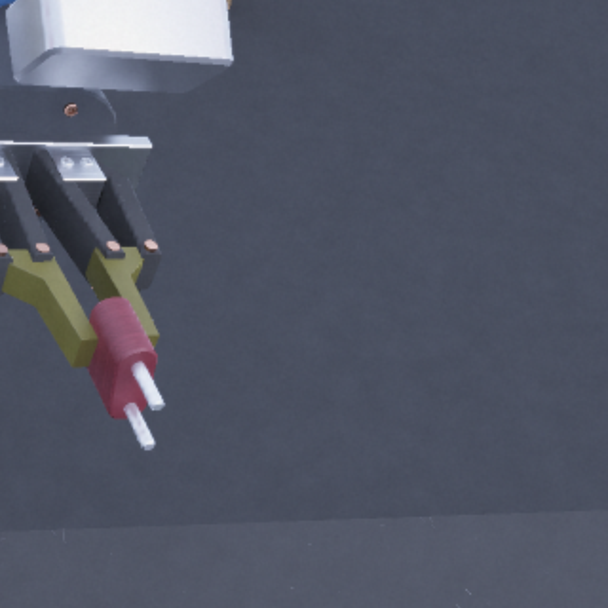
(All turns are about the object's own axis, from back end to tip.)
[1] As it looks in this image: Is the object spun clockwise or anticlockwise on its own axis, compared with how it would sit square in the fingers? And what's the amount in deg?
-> Anticlockwise, 10 degrees

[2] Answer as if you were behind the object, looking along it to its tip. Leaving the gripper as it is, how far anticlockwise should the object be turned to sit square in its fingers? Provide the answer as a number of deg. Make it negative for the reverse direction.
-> 10
